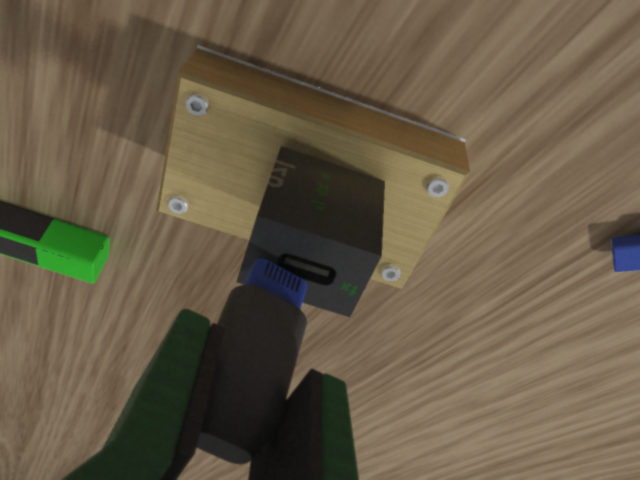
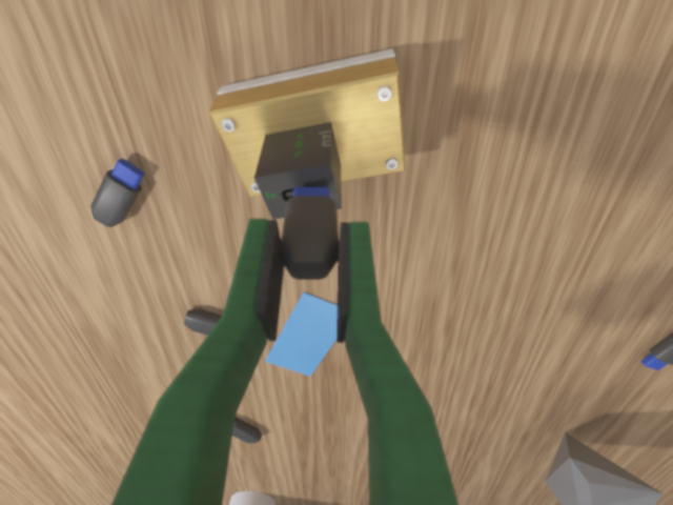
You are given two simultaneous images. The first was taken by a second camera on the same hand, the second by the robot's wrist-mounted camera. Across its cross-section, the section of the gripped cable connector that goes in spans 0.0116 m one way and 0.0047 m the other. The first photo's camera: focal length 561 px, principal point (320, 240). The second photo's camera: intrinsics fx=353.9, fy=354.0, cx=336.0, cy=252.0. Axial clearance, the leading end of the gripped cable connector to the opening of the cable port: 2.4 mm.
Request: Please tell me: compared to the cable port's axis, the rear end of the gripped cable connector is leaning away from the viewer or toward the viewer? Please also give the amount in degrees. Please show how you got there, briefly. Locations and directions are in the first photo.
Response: Tip at (279, 275)
30 mm back along its center line: (233, 409)
If it were straight, that would be at (247, 401)
The difference has a component of 11.2 px away from the viewer
At about 3.68 px/mm, that's 11.2 / 3.68 = 3.0 mm
Its rear end leans asin(3.0 / 30) = 6° that way, so its tip points toward the viewer
Answer: 6° away

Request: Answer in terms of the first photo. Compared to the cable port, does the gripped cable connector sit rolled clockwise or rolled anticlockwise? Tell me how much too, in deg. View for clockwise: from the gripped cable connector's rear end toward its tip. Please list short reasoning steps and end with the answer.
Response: Across its tip, its midline runs from (254, 261) to (304, 289)
Matched to the cable port, that would run from (252, 265) to (307, 285)
So it's rolled about 13° clockwise
Answer: 13° clockwise

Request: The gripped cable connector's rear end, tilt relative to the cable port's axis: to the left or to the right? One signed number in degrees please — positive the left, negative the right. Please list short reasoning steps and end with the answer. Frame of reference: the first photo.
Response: Tip at (279, 275)
30 mm back along its center line: (233, 409)
If it were straight, that would be at (247, 401)
The difference has a component of 12.7 px to the left
At about 6.3 px/mm, that's 12.7 / 6.3 = 2.0 mm
Its rear end leans asin(2.0 / 30) = 4° that way, so its tip points to the right
Answer: 4

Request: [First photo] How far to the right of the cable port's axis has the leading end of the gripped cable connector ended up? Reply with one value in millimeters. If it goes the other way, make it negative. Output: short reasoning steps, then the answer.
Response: Tip at (279, 275), cable port at (306, 269)
Gap along the axis ≈ 2.4 mm
Pushed straight in, it lands at (281, 267)
Its miss has a component of 24.2 px to the left
Scale that way ≈ 4.95 px/mm
Offset = 24.2 / 4.95 = 4.9 mm
Answer: -4.9
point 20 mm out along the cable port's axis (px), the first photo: (291, 345)
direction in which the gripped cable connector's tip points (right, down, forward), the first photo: [0.20, -0.67, 0.72]
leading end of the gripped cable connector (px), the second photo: (311, 193)
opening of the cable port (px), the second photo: (299, 194)
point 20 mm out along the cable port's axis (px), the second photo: (294, 236)
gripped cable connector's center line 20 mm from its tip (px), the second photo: (310, 230)
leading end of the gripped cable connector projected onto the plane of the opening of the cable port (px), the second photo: (312, 188)
